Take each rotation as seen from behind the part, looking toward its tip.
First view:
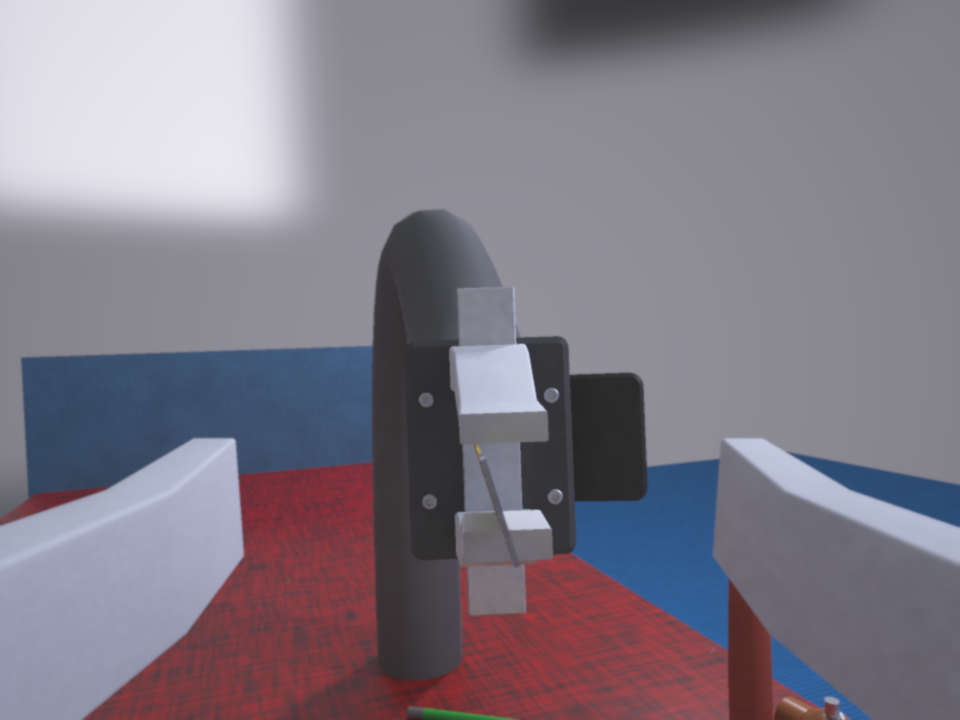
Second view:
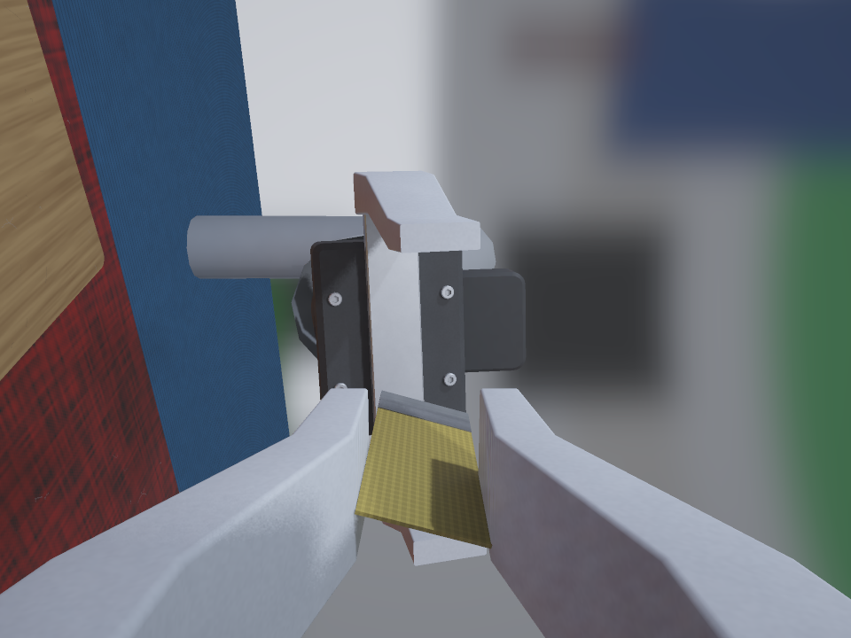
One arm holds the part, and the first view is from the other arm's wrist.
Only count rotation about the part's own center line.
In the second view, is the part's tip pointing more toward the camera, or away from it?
away
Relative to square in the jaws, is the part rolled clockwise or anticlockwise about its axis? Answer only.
clockwise
